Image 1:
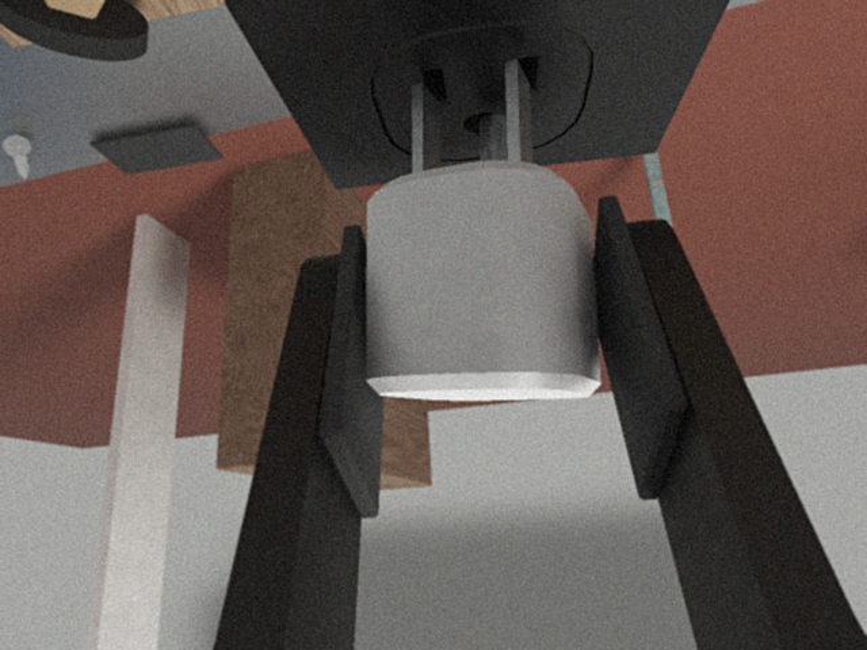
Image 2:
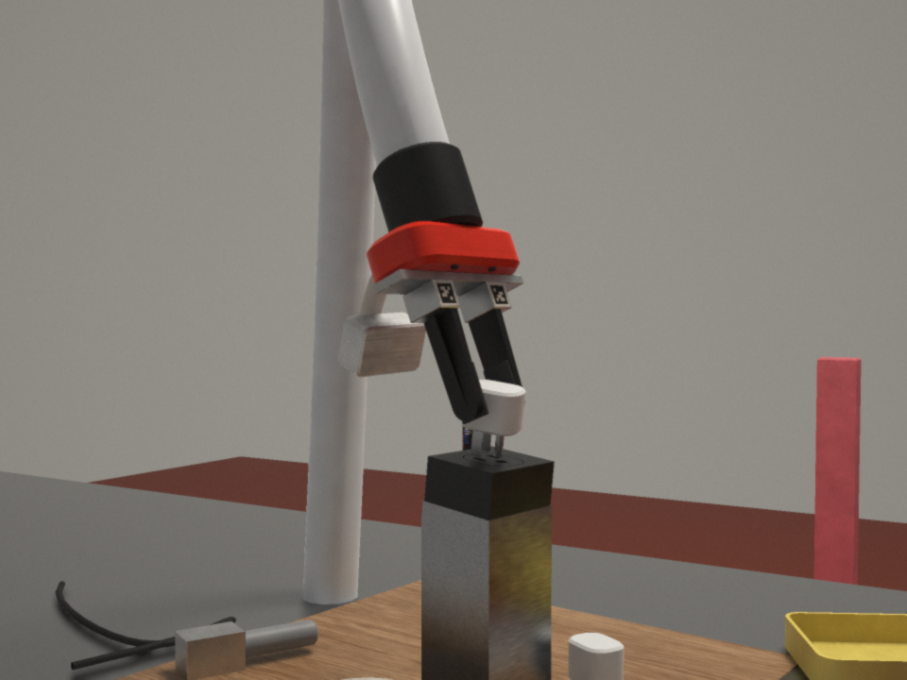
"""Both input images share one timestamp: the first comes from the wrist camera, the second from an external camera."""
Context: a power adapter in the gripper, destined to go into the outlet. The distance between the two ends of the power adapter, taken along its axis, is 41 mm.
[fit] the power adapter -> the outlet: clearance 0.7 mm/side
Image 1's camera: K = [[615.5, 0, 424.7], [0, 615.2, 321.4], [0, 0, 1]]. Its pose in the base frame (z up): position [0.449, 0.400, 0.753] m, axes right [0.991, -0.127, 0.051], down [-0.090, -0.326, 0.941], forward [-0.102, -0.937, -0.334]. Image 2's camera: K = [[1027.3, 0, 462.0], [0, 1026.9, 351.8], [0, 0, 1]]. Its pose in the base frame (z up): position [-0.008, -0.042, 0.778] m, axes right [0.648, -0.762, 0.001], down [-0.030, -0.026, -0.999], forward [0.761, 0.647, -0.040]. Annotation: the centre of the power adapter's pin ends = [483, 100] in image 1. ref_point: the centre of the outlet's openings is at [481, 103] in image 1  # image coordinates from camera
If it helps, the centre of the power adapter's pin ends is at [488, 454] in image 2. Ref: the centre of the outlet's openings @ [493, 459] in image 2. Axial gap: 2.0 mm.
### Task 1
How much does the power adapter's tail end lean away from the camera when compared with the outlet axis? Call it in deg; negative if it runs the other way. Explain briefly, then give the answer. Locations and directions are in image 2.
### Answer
If it were straight, the power adapter would be seen about 78° from end-on
It's seen about 73° from end-on
Its tail end leans 78 - 73 = 5° closer to the camera, so its tip points farther from the camera
=> -5
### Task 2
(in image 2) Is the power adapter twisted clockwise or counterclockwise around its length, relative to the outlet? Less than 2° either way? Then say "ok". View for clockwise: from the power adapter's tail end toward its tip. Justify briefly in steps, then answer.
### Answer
Across its tip, its midline runs from [475, 452] to [501, 457]
Matched to the outlet, that would run from [477, 451] to [499, 458]
So it's rolled about 17° counterclockwise
=> Counterclockwise
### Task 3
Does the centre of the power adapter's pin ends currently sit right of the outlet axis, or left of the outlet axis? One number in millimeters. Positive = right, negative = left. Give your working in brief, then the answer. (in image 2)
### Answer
Tip at [488, 454], outlet at [493, 459]
Gap along the axis ≈ 2.0 mm
Pushed straight in, it lands at [488, 458]
Its miss has a component of 5.0 px left
Scale that way ≈ 1.74 px/mm
Offset = 5.0 / 1.74 = 2.9 mm
=> -2.9
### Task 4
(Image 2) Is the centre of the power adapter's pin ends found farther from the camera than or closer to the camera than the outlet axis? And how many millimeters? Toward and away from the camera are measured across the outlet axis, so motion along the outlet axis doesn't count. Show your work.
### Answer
Image 2: tip at [488, 454], outlet at [493, 459]
Image 1: tip at [483, 100], outlet at [481, 103]
Let g be the gap along the axis, d the offset away from image 2's camera, and s the offset to the right in image 2
s ≈ -2.9 mm
In image 2 it looks 2.4 mm out along the axis: 0.98 g + 0.21 d = 2.4
In image 1 it looks 0.2 mm across the axis (right is positive): 0.8 d + 0.6 s = 0.2
Solving: g = 1.9 mm, d = 2.4 mm
=> Farther, 2.4 mm
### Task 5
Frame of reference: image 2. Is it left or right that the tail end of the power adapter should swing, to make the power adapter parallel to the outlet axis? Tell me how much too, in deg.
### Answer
Left, 1°
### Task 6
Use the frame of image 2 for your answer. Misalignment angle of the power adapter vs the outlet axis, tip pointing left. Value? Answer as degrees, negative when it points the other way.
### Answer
1
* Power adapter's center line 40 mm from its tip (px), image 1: [489, 388]
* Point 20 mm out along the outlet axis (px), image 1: [494, 231]
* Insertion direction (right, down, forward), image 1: [-0.06, -0.97, 0.23]
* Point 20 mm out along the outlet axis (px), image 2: [496, 425]
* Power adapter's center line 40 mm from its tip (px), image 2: [495, 387]
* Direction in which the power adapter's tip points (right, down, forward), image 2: [-0.09, 0.98, 0.20]
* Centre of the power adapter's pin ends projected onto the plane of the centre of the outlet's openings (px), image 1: [481, 88]
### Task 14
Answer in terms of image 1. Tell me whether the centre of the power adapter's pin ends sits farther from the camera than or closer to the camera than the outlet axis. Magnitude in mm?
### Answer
Closer, 3.8 mm
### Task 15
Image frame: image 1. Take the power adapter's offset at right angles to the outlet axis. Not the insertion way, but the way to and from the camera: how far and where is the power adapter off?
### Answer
3.8 mm too close to the camera
